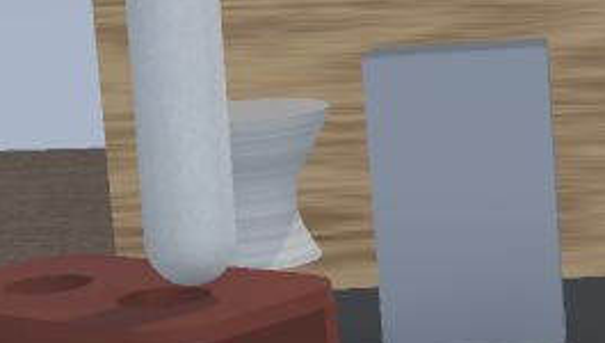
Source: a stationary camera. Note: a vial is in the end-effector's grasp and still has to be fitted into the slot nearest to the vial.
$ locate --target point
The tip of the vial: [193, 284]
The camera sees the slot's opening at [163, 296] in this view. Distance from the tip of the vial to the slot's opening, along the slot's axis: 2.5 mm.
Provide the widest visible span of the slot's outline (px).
97 px
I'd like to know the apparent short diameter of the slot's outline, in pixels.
19 px
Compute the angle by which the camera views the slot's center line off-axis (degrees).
79°
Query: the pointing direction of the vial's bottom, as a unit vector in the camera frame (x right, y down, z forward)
[0.06, 0.99, 0.16]
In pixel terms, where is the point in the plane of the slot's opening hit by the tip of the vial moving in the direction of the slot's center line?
[195, 299]
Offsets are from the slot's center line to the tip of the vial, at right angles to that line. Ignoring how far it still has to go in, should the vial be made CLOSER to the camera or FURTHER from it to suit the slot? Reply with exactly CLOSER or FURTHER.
FURTHER
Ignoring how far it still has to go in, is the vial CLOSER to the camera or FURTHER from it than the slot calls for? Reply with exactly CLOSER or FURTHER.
CLOSER
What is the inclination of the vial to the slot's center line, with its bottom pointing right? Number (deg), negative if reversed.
-1
